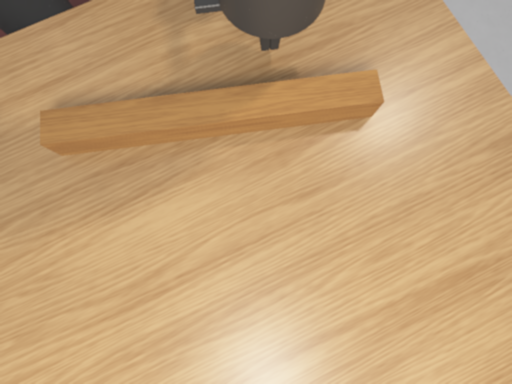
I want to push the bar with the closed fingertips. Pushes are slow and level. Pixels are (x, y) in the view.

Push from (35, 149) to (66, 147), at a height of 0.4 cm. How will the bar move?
It slides along with almost no turn.
